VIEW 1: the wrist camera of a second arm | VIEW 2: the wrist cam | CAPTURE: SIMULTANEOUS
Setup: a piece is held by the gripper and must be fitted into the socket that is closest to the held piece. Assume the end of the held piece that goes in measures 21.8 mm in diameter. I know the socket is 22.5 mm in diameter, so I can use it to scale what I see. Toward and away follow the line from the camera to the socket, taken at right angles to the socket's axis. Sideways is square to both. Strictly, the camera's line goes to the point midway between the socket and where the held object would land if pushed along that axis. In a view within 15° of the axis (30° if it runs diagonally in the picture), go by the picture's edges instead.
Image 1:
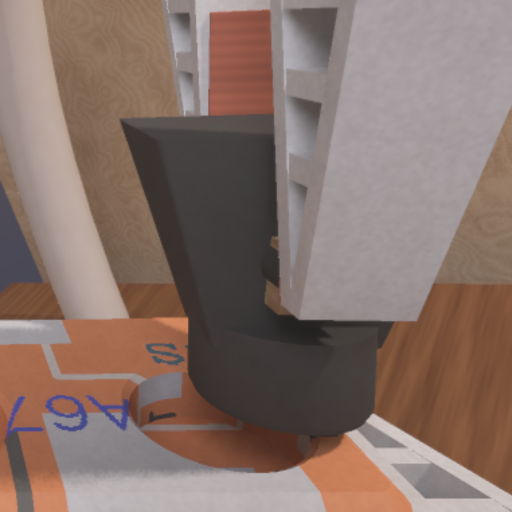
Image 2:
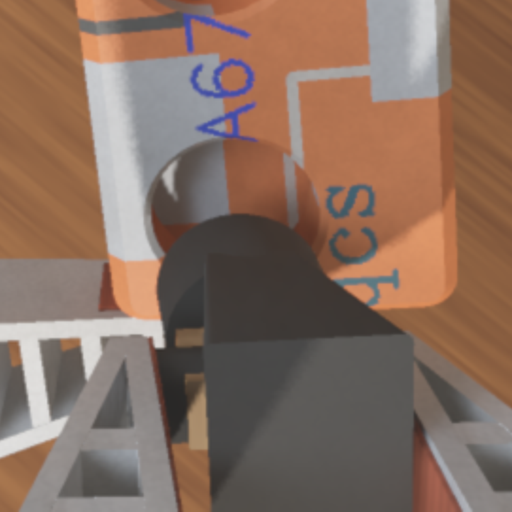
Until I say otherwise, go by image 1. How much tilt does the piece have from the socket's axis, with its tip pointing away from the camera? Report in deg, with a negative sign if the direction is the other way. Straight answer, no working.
-4

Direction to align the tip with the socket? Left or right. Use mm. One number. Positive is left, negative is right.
7.1

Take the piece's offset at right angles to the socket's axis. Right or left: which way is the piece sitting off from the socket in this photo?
right

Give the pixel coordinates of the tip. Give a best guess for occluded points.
(275, 391)

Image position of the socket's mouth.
(215, 411)

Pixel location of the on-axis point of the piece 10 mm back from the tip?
(277, 321)

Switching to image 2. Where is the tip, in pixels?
(237, 283)

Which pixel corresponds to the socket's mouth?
(235, 219)

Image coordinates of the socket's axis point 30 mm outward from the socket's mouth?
(268, 368)

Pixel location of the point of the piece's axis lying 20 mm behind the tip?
(271, 385)

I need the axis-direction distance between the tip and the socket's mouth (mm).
3.5

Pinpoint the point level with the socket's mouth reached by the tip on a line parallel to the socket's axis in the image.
(234, 268)

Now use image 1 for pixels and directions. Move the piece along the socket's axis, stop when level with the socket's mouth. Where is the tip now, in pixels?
(273, 413)
